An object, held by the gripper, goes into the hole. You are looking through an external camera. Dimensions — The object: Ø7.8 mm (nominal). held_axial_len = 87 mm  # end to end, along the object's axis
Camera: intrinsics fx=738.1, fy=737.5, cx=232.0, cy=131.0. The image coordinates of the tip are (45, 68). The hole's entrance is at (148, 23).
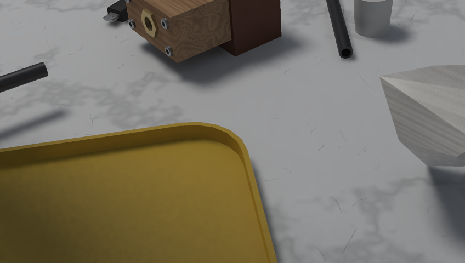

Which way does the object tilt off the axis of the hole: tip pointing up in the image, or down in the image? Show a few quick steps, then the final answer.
Tip at (45, 68)
20 mm back along its center line: (7, 81)
If it were straight, that would be at (8, 83)
The difference has a component of 1.9 px up in the image
At about 2.01 px/mm, that's 1.9 / 2.01 = 0.9 mm
Its back end leans asin(0.9 / 20) = 3° that way, so its tip points down in the image
Answer: Down
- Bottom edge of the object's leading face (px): (48, 76)
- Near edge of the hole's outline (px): (151, 22)
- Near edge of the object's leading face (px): (46, 68)
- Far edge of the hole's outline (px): (145, 24)
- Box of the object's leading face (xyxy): [42, 61, 48, 76]
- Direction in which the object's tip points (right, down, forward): [0.86, -0.36, 0.37]
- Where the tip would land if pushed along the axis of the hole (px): (147, 28)
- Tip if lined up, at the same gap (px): (45, 64)
